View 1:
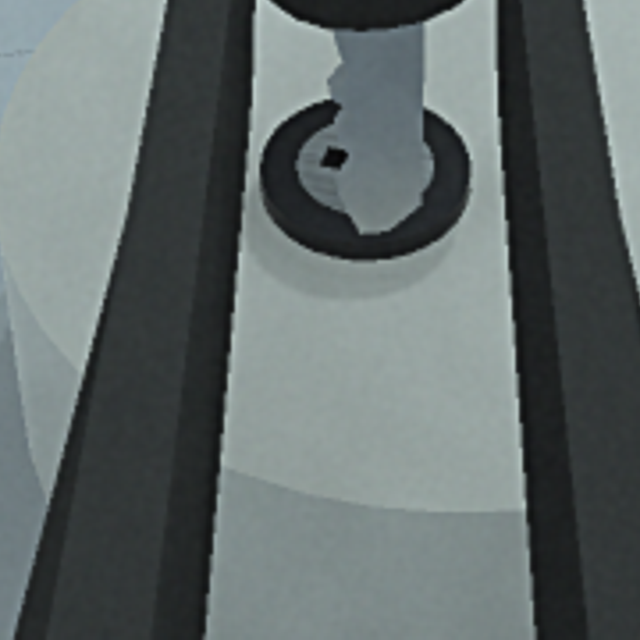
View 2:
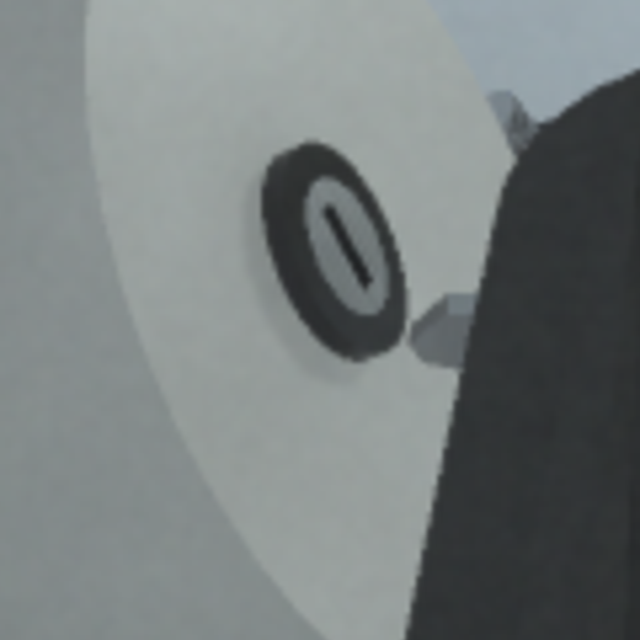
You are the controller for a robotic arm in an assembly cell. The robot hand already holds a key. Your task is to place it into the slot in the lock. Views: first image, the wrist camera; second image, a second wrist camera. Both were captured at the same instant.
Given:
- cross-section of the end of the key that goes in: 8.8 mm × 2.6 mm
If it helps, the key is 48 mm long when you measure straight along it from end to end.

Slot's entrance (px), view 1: (365, 165)
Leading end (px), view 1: (372, 222)
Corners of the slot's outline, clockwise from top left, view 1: (328, 146), (411, 164), (403, 184), (319, 166)
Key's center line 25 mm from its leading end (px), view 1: (374, 20)
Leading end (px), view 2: (416, 344)
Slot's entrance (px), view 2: (347, 246)
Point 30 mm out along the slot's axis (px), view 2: (606, 143)
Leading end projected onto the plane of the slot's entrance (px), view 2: (319, 380)
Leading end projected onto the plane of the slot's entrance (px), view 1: (372, 301)
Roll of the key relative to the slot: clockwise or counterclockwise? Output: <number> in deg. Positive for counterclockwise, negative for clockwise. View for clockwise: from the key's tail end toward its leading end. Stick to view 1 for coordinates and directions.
24.8
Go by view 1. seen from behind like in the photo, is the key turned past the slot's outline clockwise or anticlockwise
anticlockwise
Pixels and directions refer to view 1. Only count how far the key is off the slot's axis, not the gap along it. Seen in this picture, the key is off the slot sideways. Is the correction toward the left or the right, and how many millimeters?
Toward the left, 0.8 mm
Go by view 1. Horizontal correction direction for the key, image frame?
left
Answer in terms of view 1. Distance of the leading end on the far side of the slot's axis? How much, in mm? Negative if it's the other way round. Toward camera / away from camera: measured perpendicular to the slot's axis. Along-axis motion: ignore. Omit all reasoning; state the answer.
-19.4
